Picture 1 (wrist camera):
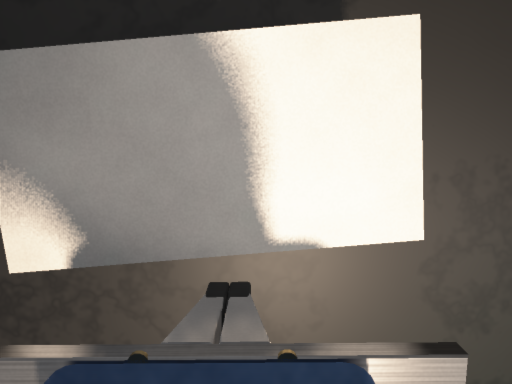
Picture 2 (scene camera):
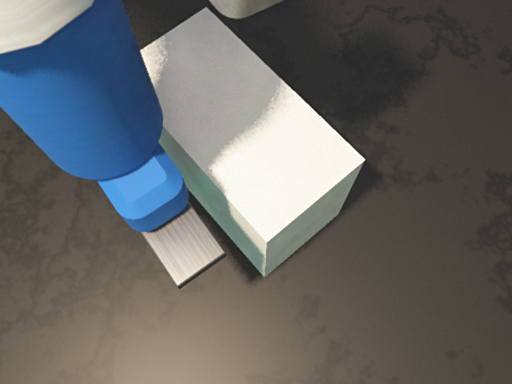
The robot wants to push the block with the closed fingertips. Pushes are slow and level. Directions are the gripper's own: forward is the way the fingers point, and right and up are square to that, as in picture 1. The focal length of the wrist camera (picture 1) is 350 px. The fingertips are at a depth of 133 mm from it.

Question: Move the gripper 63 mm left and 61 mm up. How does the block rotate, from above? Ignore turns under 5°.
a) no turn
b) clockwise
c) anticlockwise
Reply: b

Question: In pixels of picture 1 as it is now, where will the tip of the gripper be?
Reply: (49, 138)
